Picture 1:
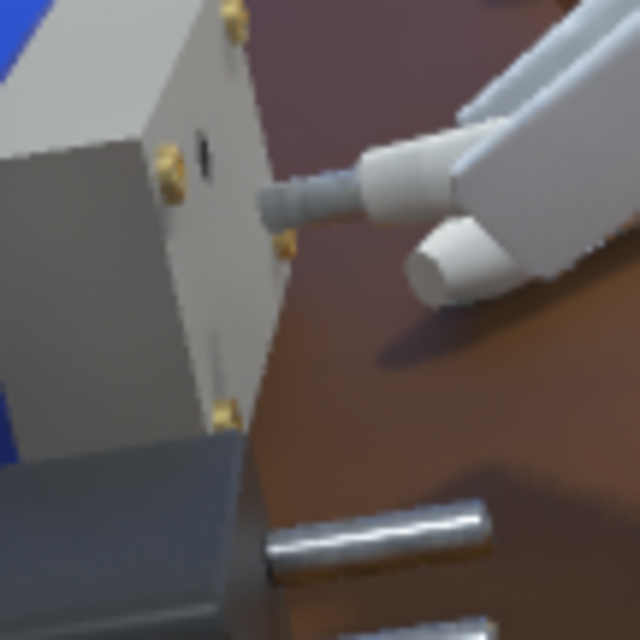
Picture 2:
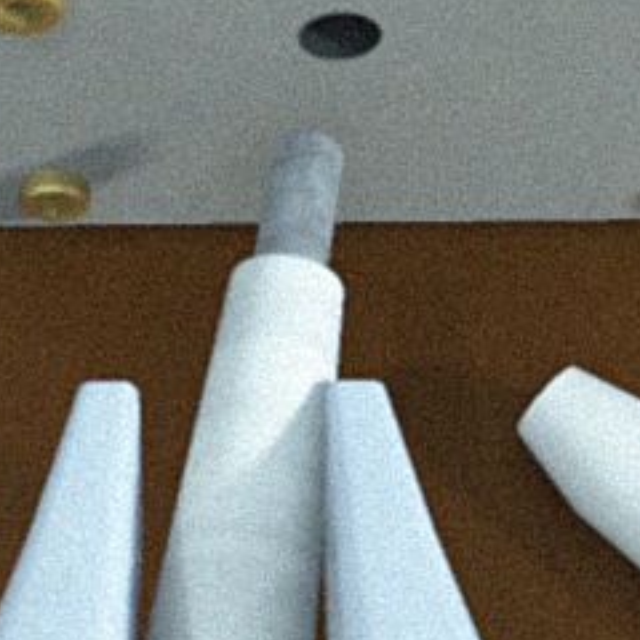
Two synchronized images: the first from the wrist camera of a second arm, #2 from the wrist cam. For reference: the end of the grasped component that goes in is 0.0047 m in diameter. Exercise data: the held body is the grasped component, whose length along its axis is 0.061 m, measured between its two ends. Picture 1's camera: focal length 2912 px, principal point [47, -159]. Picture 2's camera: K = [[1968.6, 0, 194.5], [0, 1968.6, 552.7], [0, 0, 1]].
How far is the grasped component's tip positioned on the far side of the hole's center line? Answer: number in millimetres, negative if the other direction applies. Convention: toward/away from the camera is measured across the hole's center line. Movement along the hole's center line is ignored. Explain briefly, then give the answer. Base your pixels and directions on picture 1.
Picture 1: tip at [267, 211], hole at [204, 157]
Picture 2: tip at [307, 152], hole at [339, 36]
Let g be the gap along the axis, d the offset away from picture 1's camera, and s the offset downward in picture 1
s ≈ 5.9 mm
In picture 1 it looks 5.0 mm out along the axis: 0.98 g + 0.18 d = 5.0
In picture 2 it looks -2.3 mm across the axis (right is positive): 0.93 d - 0.38 s = -2.3
Solving: g = 5.1 mm, d = -0.1 mm
So: -0.1
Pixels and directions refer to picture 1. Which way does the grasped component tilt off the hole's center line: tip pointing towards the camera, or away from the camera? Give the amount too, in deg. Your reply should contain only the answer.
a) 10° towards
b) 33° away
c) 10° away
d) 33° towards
c
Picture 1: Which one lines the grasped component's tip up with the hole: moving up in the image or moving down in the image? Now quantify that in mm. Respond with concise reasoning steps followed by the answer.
Tip at [267, 211], hole at [204, 157]
Gap along the axis ≈ 5.1 mm
Pushed straight in, it lands at [213, 219]
Its miss has a component of 62.7 px down in the image
Scale that way ≈ 10.71 px/mm
Offset = 62.7 / 10.71 = 5.9 mm
So: 5.9 mm up
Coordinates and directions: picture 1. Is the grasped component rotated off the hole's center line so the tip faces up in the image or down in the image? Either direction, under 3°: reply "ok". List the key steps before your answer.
Tip at [267, 211]
10 mm back along its center line: [368, 191]
If it were straight, that would be at [373, 195]
The difference has a component of 4.3 px up in the image
At about 10.91 px/mm, that's 4.3 / 10.91 = 0.4 mm
Its back end leans asin(0.4 / 10) = 2° that way, so its tip points down in the image
So: ok
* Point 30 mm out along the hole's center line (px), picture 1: [523, 107]
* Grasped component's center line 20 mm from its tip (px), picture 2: [265, 418]
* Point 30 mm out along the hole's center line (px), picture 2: [353, 474]
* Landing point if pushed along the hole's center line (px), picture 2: [306, 84]
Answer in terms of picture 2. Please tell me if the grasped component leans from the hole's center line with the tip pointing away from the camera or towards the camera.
Away
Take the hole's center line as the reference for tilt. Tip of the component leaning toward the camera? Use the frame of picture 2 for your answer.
No
